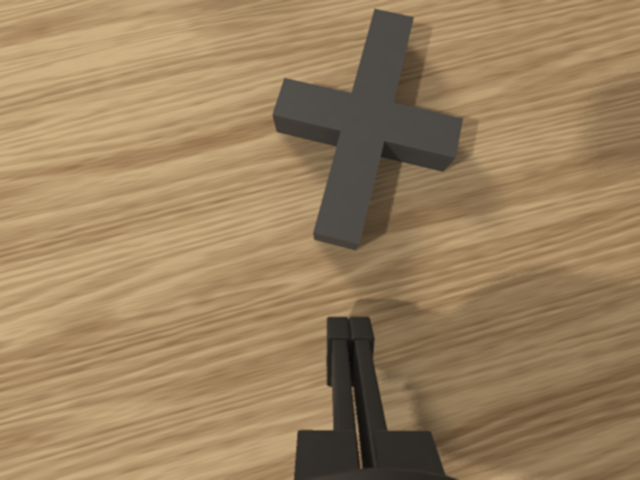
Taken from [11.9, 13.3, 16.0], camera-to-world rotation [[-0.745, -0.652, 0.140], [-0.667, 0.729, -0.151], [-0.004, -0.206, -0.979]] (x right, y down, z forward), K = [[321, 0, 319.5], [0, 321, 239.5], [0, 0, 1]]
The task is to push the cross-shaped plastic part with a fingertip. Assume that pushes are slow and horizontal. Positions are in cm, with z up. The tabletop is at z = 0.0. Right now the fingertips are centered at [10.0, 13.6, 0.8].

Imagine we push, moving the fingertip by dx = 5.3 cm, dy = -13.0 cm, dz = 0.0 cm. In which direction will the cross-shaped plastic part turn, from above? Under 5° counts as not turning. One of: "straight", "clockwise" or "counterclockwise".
counterclockwise

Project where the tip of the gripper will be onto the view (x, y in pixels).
[431, 84]

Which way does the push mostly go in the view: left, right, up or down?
up

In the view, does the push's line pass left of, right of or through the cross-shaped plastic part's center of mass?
Right of it

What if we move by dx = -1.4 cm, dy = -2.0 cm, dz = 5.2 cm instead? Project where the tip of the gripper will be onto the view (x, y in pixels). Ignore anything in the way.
[441, 339]

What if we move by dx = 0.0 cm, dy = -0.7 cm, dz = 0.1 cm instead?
[357, 328]
